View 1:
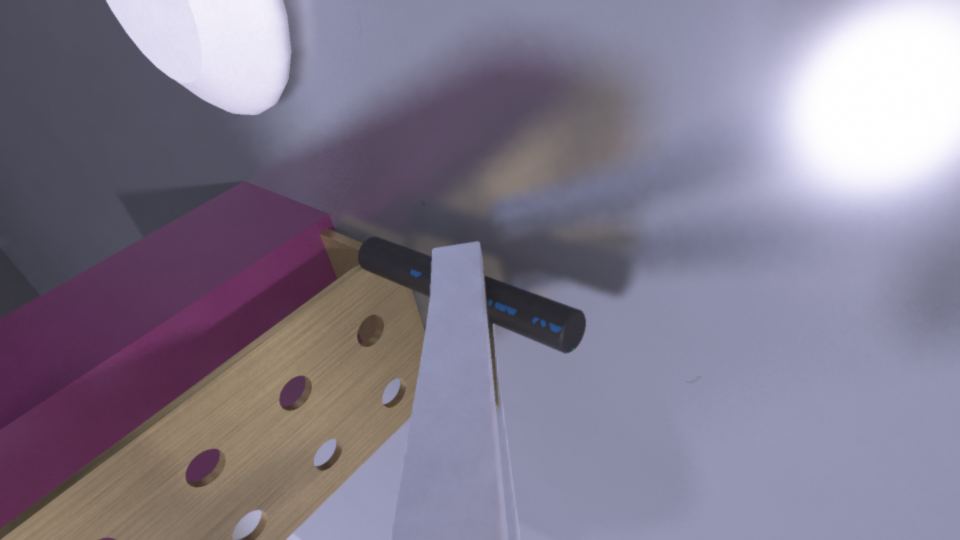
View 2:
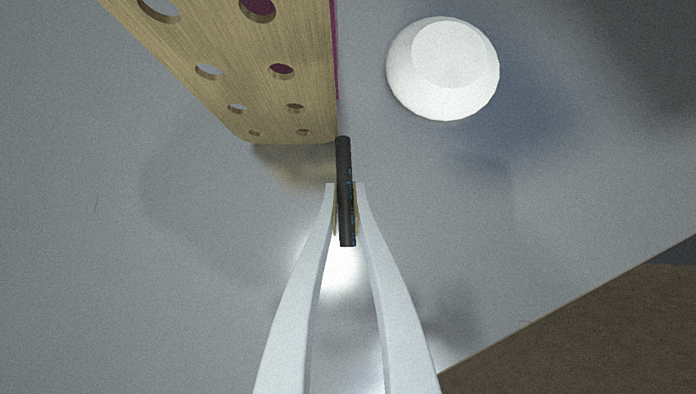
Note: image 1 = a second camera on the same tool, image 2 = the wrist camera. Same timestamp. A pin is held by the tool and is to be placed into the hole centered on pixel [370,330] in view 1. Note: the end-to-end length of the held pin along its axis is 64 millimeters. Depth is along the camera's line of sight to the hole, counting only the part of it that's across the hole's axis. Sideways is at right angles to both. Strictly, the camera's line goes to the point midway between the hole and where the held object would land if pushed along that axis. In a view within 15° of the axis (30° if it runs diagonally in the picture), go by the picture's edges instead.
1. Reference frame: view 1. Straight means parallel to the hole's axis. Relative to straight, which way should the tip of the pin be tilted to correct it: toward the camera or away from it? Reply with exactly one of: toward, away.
toward
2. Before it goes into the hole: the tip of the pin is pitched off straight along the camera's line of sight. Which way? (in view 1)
Away from the lens
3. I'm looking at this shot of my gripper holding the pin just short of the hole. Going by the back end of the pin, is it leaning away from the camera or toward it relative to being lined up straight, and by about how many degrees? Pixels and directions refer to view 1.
Toward the camera, 1.8°
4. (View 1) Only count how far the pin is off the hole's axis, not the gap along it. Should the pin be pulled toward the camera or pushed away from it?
pushed
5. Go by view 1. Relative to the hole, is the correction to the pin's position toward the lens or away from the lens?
Away from the lens
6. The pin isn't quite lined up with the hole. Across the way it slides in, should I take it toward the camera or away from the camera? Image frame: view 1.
away
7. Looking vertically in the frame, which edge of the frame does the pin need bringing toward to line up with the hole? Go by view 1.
The bottom edge
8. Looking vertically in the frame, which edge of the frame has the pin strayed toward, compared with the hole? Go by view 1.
The top edge
